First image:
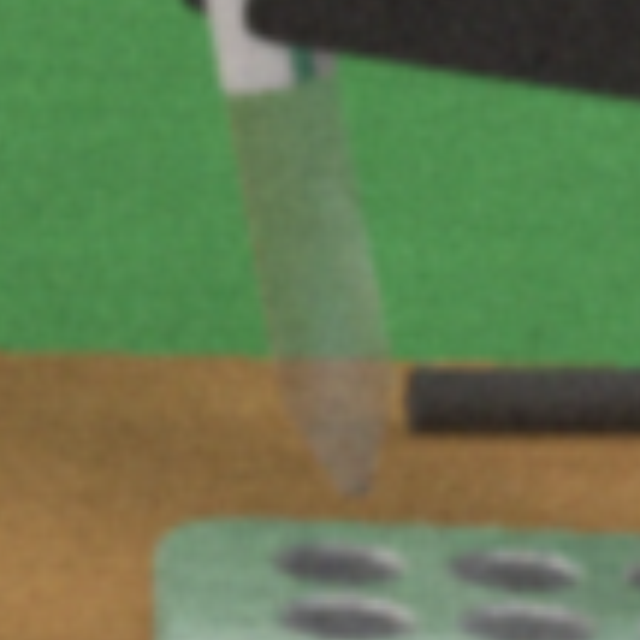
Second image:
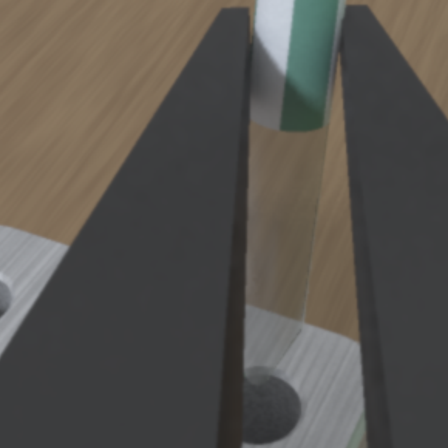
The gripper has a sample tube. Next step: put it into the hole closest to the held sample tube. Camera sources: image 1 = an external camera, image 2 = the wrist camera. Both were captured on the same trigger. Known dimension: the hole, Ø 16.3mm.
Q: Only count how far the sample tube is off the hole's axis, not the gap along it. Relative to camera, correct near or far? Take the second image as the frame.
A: Far
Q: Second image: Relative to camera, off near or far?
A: Near
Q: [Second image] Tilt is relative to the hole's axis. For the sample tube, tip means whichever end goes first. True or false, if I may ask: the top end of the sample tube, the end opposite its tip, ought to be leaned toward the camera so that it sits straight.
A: True
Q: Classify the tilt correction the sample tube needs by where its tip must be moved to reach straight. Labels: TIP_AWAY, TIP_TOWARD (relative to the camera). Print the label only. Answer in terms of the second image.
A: TIP_AWAY
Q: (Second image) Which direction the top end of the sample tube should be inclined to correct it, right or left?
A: It should be inclined to the left.
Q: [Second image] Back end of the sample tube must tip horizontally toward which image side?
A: Left
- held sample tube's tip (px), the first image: (356, 491)
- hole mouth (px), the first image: (339, 563)
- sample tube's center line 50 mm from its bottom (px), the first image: (287, 116)
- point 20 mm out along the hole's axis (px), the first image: (348, 413)
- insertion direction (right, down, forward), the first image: [-0.06, 0.99, 0.15]
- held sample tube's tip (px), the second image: (257, 378)
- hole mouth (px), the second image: (259, 404)
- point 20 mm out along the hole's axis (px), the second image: (255, 331)
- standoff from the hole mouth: 9 mm
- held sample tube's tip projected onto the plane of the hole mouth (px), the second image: (259, 412)
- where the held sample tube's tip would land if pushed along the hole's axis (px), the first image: (352, 562)
